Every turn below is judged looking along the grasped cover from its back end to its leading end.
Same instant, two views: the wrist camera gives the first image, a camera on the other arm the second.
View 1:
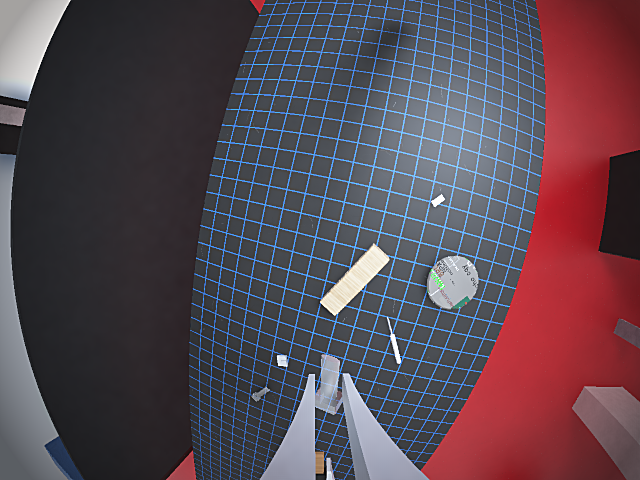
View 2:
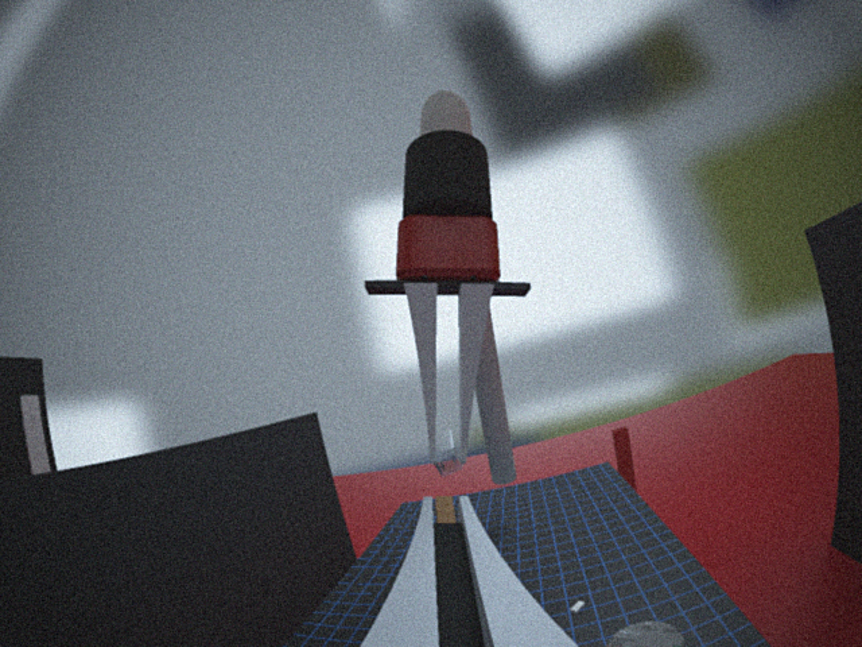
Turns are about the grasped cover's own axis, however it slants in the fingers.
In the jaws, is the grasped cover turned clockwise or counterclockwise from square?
Clockwise
